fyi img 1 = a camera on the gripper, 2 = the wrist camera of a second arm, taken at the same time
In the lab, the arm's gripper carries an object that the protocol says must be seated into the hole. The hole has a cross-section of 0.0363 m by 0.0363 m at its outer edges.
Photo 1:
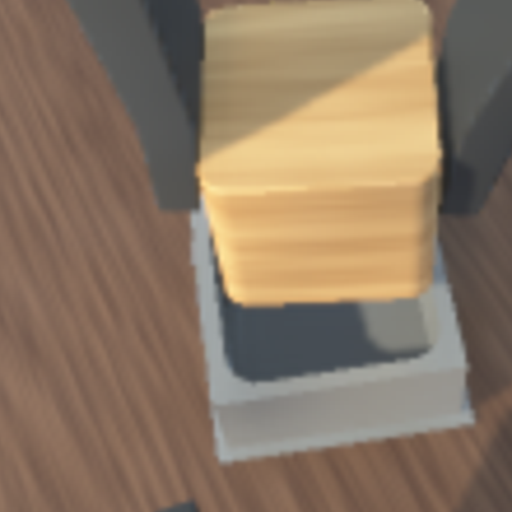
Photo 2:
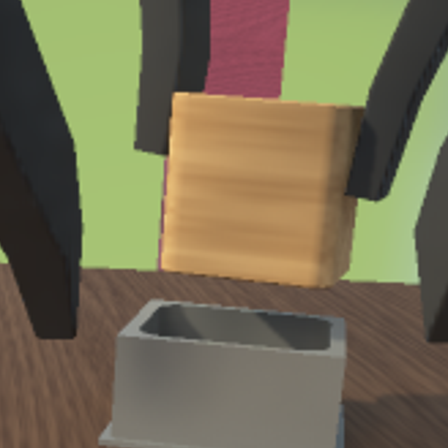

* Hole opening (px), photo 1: x=320, y=276
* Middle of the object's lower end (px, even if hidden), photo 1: x=326, y=214
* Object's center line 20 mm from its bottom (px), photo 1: x=321, y=143
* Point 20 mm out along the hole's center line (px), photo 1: x=314, y=213
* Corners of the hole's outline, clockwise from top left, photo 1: x=205, y=206, x=405, y=173, x=446, y=353, x=228, y=387
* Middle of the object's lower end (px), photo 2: x=258, y=270
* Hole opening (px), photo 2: x=239, y=325
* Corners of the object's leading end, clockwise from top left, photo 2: x=158, y=271, x=199, y=253, x=349, y=269, x=327, y=290
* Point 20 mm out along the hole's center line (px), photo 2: x=248, y=225
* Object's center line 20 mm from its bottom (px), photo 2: x=268, y=169
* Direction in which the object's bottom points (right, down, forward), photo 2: [-0.07, 0.95, 0.29]
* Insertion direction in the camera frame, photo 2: [-0.07, 0.95, 0.29]
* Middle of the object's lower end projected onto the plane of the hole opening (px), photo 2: x=253, y=322
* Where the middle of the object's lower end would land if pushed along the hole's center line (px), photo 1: x=329, y=247
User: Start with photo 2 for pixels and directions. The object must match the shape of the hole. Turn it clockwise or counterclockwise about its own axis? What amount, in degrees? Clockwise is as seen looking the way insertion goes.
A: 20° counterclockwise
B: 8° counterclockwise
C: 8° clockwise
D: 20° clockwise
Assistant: B
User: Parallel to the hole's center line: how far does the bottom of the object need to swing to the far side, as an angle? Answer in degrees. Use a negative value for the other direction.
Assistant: 0
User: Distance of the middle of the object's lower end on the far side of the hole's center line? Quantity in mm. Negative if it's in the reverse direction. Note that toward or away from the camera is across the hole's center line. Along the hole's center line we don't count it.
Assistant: +5.4
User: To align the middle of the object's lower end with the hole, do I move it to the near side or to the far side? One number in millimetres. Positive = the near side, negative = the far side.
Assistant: +5.4
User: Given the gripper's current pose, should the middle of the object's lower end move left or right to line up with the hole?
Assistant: Left
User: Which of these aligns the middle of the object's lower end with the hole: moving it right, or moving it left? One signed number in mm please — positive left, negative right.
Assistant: +2.7
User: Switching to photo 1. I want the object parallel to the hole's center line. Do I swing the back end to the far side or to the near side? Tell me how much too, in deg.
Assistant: 0°
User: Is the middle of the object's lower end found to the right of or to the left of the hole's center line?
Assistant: Right
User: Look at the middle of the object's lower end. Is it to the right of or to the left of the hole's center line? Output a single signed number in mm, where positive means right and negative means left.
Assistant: +1.9
